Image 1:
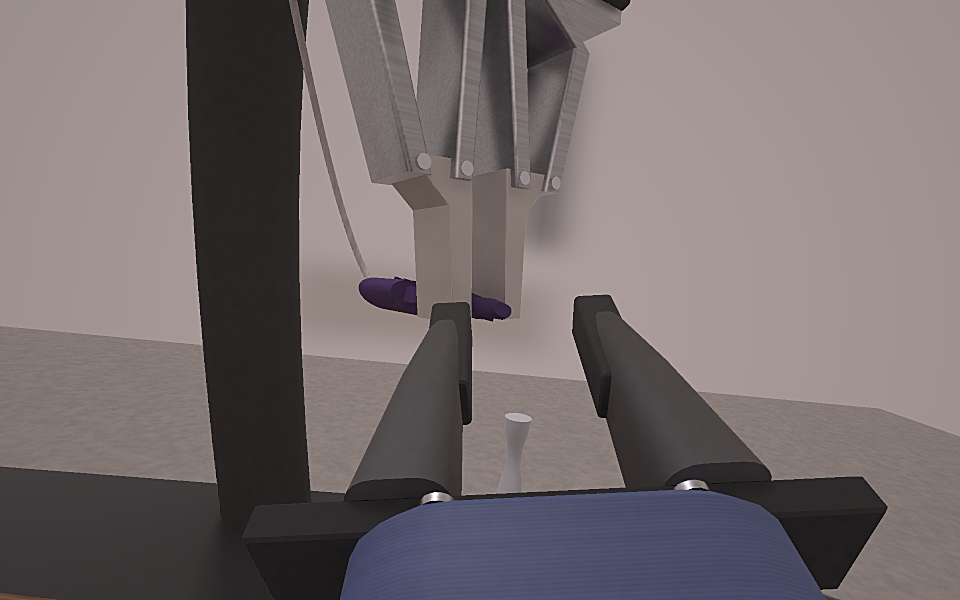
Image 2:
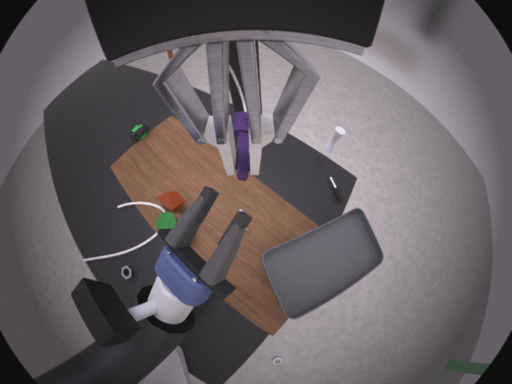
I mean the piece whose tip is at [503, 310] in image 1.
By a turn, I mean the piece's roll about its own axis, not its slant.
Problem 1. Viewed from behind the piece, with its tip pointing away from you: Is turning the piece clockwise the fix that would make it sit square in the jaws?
Yes
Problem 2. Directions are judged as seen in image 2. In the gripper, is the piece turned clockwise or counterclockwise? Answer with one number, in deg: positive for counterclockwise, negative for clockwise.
-20
